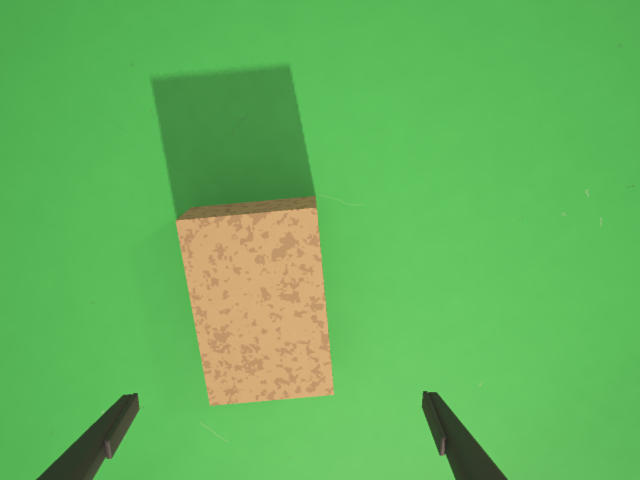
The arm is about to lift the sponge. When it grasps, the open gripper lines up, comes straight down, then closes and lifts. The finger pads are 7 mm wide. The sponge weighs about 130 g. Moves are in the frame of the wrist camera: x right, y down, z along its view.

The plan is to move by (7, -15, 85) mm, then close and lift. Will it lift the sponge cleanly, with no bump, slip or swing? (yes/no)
no

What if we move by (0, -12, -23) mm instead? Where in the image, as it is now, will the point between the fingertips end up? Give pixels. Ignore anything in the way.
(274, 386)

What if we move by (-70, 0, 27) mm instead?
(112, 375)

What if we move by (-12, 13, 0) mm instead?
(244, 438)

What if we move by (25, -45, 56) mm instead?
(345, 260)

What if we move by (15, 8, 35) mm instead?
(324, 388)

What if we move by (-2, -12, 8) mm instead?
(278, 358)
